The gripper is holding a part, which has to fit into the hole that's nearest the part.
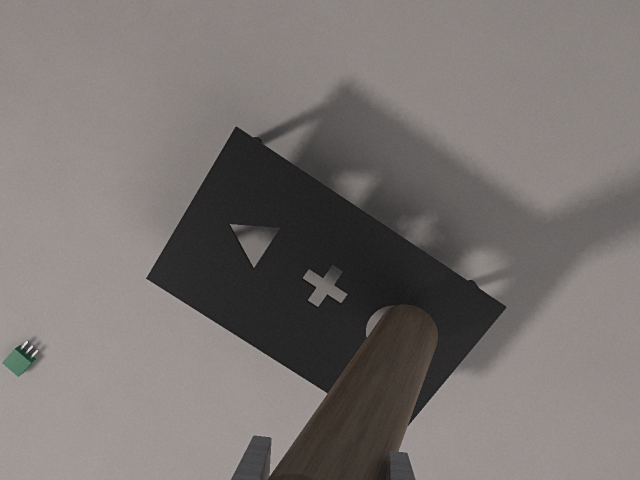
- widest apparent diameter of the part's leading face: 55 px
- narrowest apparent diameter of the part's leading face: 48 px
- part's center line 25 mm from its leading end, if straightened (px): x=415, y=361

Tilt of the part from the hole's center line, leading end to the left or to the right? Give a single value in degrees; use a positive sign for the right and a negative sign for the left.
16
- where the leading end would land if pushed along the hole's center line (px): x=405, y=321
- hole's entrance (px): x=394, y=332
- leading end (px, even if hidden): x=408, y=331

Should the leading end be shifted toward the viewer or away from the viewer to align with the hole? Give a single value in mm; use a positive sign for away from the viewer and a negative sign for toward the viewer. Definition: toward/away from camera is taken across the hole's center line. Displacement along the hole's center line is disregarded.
4.3

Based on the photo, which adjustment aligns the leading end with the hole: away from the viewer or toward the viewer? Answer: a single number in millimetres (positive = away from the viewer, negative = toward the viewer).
4.3
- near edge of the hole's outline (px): x=389, y=305
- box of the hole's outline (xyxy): [365, 305, 423, 358]

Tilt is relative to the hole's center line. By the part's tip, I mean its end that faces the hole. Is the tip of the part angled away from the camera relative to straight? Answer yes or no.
yes

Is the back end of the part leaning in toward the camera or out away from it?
toward
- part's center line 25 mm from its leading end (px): x=394, y=358
